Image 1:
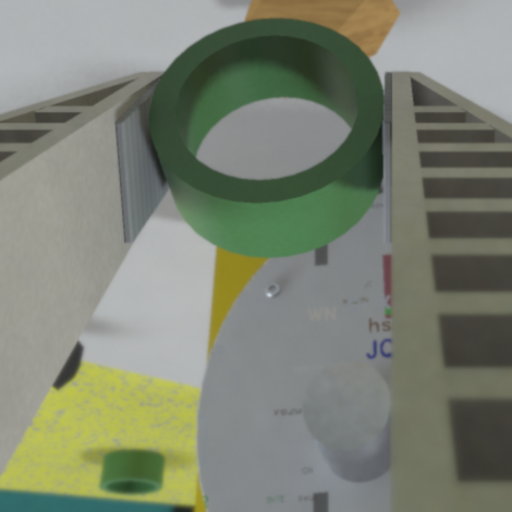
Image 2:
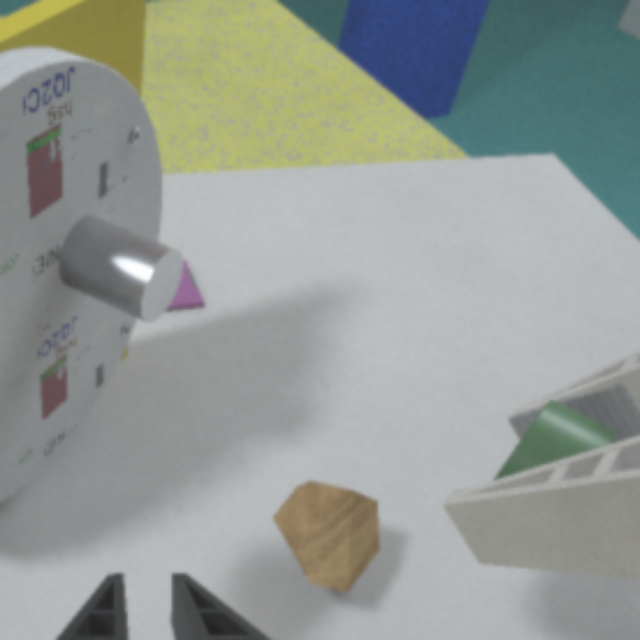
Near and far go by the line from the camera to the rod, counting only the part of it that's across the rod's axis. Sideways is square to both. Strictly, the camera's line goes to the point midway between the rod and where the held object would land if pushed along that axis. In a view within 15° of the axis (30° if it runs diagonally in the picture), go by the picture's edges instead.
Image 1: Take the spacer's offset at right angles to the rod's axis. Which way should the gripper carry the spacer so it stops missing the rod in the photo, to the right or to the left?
It should carry it to the left.

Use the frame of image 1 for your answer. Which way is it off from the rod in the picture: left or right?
Right

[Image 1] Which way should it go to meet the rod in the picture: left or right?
Left

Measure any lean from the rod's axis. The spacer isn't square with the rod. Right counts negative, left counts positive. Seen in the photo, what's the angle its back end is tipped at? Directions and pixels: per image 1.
-5.4°

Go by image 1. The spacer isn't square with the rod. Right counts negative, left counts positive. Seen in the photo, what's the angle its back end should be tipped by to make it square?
5.4°

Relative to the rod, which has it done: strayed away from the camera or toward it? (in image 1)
away
